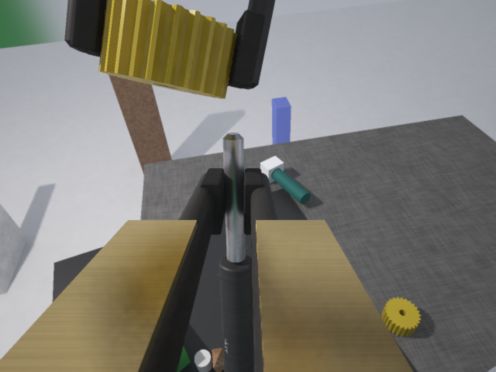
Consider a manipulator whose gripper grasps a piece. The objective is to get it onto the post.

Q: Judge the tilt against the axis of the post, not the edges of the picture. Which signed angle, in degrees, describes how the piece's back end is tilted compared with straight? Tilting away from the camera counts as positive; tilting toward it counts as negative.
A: +5.8°

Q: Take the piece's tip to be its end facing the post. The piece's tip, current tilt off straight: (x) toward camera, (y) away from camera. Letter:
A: x

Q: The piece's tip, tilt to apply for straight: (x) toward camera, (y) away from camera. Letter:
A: y

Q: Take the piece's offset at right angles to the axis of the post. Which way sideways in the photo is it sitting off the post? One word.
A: left

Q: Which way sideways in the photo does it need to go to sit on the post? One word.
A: right

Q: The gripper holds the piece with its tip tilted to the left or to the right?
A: The tip is tilted to the left.

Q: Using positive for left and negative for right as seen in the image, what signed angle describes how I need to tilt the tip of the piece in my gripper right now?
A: -13.0°

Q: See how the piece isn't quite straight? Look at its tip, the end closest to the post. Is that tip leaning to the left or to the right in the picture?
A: Left
